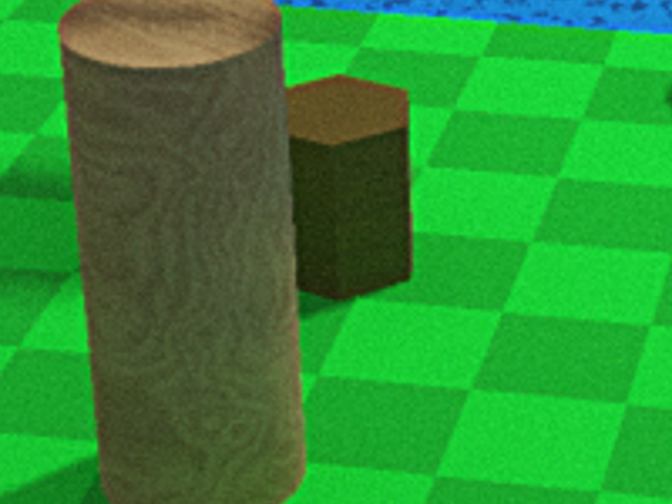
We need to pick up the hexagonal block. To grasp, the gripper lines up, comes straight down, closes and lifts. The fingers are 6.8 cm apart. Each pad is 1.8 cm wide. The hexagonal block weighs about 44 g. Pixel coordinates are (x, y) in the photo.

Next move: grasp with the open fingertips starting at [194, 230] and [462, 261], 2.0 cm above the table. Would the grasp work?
No.
